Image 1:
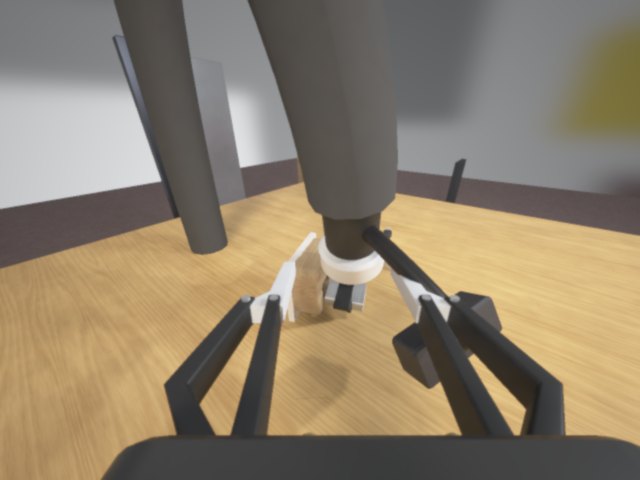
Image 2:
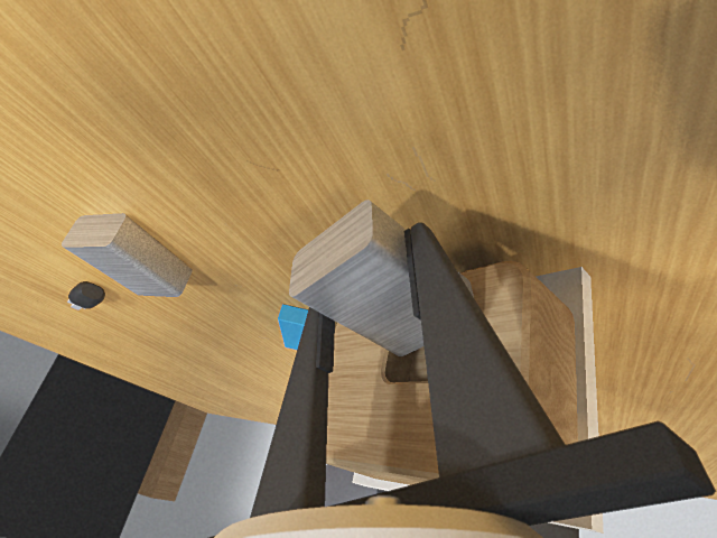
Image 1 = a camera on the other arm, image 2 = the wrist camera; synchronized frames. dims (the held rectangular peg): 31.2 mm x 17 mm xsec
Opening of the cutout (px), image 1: (326, 283)
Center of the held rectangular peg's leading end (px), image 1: (328, 290)
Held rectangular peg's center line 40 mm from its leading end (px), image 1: (361, 296)
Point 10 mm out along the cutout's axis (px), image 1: (334, 284)
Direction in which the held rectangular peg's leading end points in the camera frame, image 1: [-0.96, -0.12, 0.24]
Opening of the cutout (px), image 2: (425, 348)
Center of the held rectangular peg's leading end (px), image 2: (431, 318)
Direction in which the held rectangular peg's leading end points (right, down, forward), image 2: [0.71, 0.47, 0.53]
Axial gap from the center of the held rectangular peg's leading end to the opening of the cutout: 0.36 cm
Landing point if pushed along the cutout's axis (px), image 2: (438, 322)
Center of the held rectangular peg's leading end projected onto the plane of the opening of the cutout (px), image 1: (325, 290)

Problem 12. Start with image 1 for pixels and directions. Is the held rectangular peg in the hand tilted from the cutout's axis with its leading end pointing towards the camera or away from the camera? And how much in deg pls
0°

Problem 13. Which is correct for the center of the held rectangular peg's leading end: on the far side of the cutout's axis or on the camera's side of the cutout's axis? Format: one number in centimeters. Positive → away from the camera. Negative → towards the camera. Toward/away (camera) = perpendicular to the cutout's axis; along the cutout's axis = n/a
+0.28

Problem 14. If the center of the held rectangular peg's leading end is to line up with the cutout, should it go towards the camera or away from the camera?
Towards

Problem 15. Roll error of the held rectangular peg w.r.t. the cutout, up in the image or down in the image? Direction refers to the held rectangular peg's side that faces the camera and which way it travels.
Down

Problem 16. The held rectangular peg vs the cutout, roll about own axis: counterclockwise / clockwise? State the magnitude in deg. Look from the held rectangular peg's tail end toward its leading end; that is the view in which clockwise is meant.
Counterclockwise, 18°

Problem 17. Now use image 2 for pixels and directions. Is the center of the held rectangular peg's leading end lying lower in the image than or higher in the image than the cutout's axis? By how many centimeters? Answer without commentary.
Higher, 0.91 cm

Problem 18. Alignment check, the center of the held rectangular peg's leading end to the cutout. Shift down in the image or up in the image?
Down
